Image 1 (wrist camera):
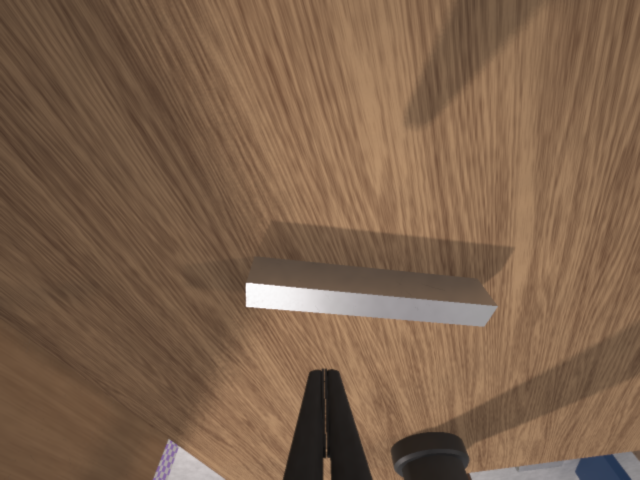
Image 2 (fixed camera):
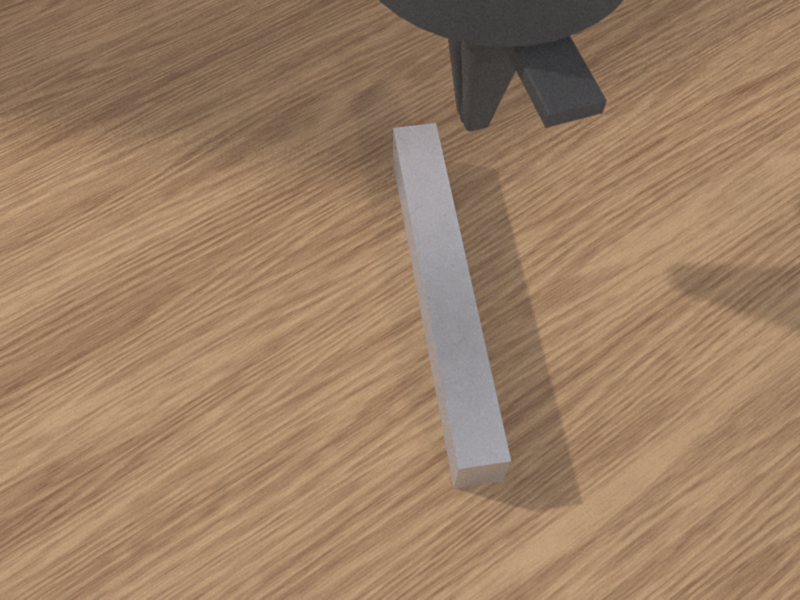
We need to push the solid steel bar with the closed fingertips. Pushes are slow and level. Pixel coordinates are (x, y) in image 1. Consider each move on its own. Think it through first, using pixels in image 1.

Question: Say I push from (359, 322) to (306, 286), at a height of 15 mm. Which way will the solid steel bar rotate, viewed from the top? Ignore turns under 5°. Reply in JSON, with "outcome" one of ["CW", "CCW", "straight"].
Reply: Center of mass: (369, 291)
Looking along the push, its line passes 24 mm left of the center of mass.
Pushing on the left turns it clockwise.
Answer: {"outcome": "CW"}

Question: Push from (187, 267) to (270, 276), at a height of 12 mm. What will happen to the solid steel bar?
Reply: Center of mass: (369, 291)
Looking along the push, its line passes 3 mm left of the center of mass.
That leaves almost no lever to turn it.
Answer: It slides along with almost no turn.

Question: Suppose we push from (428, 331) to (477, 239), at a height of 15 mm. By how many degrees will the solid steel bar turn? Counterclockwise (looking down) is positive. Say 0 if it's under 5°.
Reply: Center of mass: (369, 291)
Looking along the push, its line passes 52 mm right of the center of mass.
Pushing on the right turns it counterclockwise.
Answer: 39

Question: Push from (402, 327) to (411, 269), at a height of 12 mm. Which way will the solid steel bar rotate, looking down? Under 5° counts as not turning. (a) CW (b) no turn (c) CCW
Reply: Center of mass: (369, 291)
Looking along the push, its line passes 26 mm right of the center of mass.
Pushing on the right turns it counterclockwise.
Answer: c

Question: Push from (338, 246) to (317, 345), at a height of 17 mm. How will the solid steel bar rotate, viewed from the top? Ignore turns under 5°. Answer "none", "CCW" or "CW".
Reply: Center of mass: (369, 291)
Looking along the push, its line passes 28 mm right of the center of mass.
Pushing on the right turns it counterclockwise.
Answer: CCW
